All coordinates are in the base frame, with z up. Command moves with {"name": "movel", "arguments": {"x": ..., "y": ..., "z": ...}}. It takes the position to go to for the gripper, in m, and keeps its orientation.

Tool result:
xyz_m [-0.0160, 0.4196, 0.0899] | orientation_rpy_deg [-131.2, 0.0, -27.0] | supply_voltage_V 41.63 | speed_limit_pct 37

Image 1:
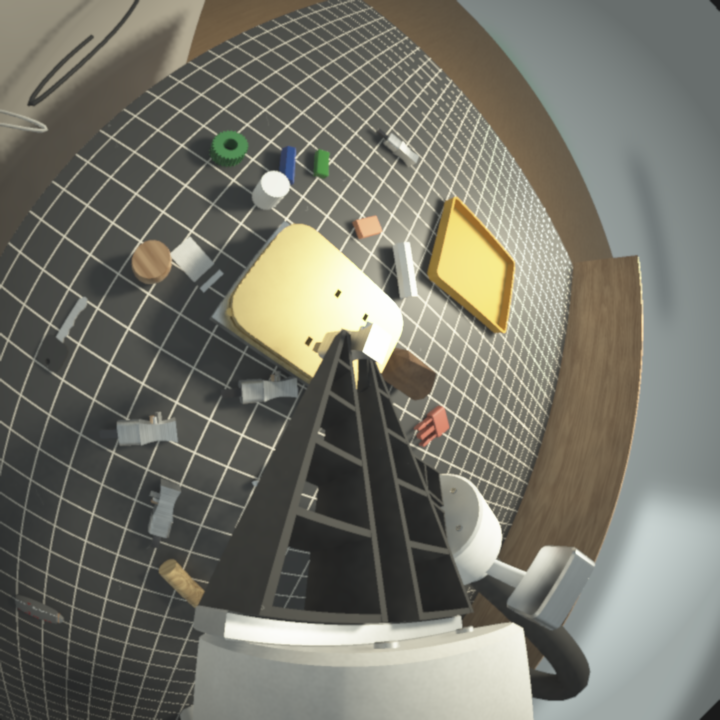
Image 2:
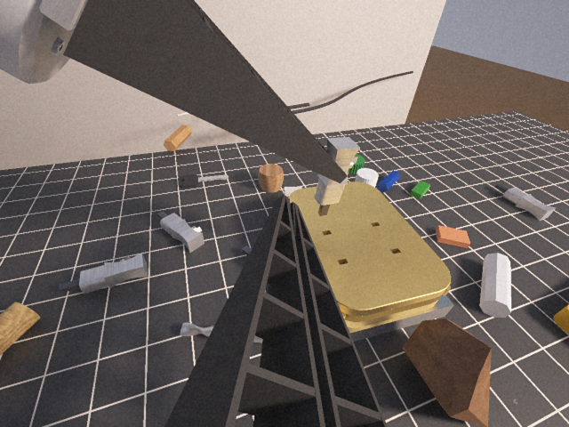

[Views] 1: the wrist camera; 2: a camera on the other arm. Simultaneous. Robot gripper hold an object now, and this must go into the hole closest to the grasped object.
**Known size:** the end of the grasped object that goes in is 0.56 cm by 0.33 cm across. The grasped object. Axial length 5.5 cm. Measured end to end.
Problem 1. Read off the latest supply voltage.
41.63 V

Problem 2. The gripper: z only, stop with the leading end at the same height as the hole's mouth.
{"name": "movel", "arguments": {"x": -0.0160, "y": 0.4196, "z": 0.0715}}
